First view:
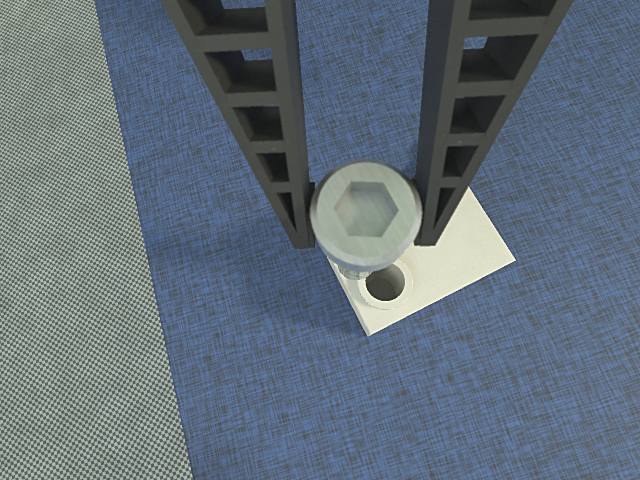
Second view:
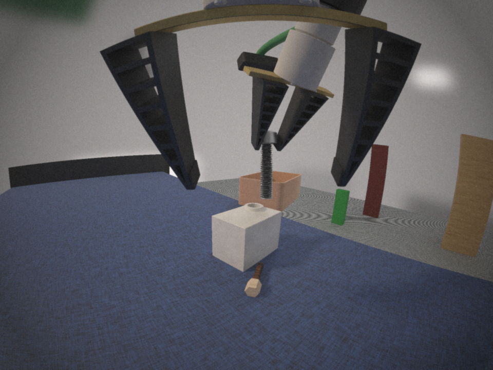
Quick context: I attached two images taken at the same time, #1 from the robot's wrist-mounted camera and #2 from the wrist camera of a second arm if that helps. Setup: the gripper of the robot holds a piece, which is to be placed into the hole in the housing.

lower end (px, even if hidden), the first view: [355, 261]
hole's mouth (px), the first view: [385, 281]
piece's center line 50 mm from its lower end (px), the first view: [359, 243]
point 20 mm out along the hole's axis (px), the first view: [387, 275]
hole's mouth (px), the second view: [254, 205]
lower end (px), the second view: [266, 197]
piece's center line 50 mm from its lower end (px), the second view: [266, 165]
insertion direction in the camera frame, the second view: [-0.05, 0.98, 0.20]
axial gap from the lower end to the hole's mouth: 13.3 mm
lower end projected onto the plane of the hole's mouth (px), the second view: [265, 206]
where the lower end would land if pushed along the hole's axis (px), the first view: [355, 266]
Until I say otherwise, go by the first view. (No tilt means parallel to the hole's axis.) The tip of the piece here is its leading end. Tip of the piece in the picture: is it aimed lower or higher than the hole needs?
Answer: higher
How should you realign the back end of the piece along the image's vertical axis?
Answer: Tilt it up
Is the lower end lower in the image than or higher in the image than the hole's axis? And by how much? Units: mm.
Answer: higher, 8.5 mm
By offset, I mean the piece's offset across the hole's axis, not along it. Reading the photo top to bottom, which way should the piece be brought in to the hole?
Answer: Toward the bottom
